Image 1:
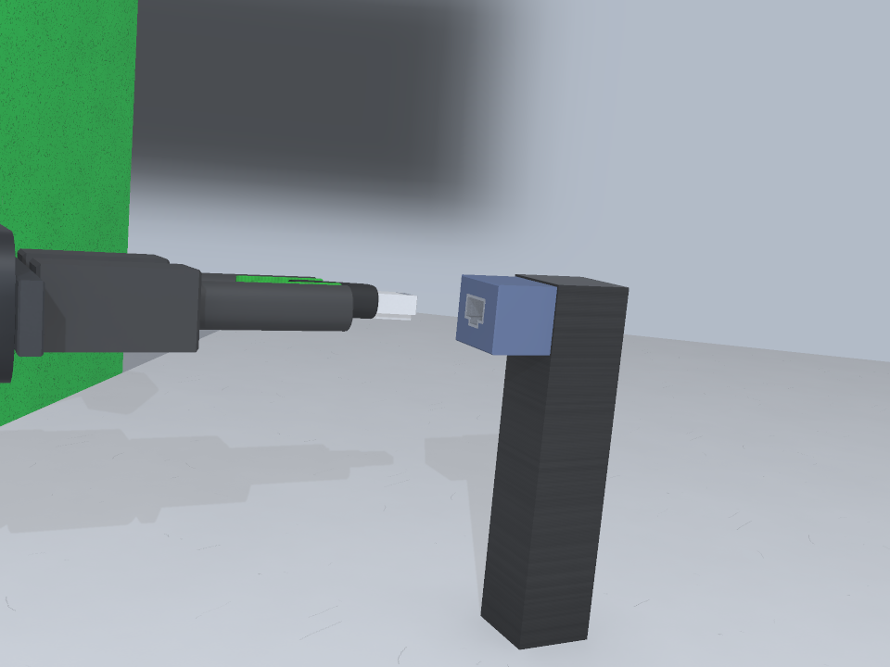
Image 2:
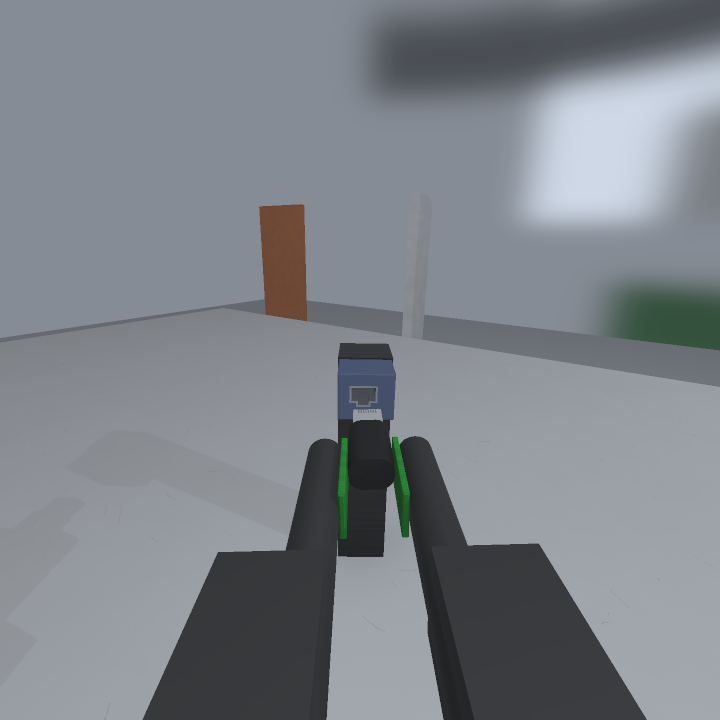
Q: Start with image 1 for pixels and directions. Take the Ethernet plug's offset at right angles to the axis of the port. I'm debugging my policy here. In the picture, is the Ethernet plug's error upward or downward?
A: Upward
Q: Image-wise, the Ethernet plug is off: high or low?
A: High
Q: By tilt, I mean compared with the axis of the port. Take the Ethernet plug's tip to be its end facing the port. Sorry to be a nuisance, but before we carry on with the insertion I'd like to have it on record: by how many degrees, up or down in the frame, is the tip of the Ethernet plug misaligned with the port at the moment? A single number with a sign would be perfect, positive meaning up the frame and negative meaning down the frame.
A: -1.7°
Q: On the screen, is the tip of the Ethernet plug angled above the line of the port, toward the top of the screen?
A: No
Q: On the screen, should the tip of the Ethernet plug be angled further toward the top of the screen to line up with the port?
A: Yes
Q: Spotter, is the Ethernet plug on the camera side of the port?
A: Yes
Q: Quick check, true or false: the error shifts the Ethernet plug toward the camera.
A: True
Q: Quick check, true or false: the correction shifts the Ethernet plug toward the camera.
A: False
